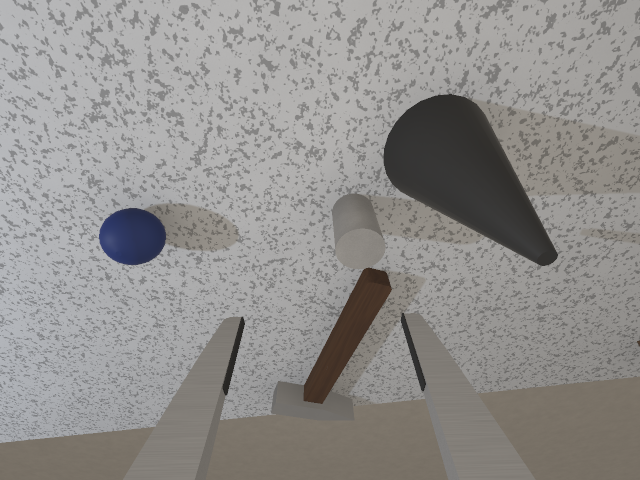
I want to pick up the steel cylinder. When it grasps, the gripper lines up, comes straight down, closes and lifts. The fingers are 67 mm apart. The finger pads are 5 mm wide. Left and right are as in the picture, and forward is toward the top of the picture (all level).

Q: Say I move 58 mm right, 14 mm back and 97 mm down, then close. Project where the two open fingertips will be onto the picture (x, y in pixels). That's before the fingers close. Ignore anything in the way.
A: (354, 227) and (447, 225)

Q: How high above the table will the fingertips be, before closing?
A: 26 mm

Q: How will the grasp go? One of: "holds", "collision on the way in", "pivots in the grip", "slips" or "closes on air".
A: collision on the way in
